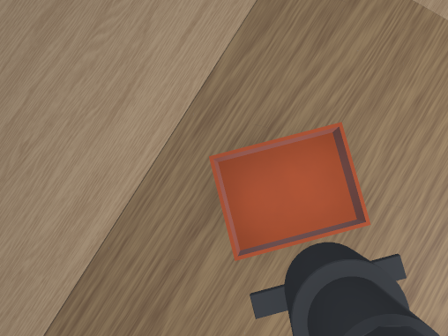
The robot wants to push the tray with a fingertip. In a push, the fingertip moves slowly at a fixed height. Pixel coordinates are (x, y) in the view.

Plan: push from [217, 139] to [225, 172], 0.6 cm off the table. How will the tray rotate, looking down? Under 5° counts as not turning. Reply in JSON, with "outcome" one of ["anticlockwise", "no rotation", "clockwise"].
{"outcome": "anticlockwise"}
